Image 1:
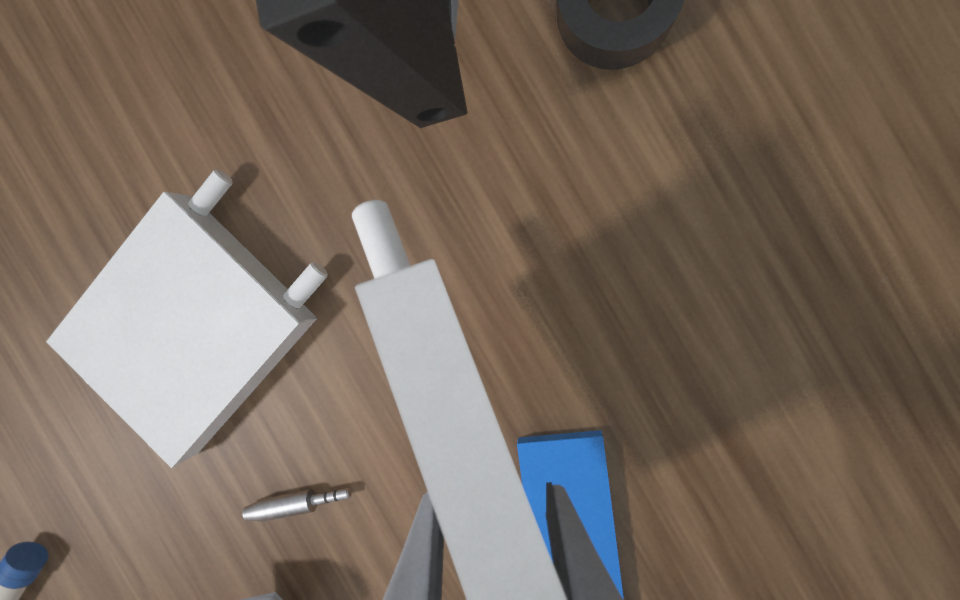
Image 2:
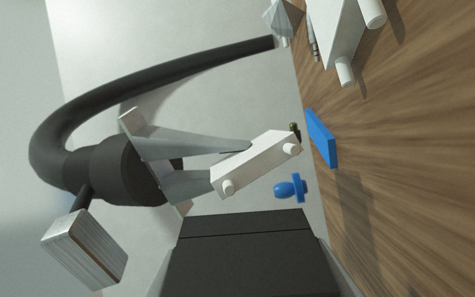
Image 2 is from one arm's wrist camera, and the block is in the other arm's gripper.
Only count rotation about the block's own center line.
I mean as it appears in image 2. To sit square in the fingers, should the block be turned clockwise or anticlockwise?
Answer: Clockwise
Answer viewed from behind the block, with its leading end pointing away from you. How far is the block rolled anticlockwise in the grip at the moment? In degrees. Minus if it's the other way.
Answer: -6
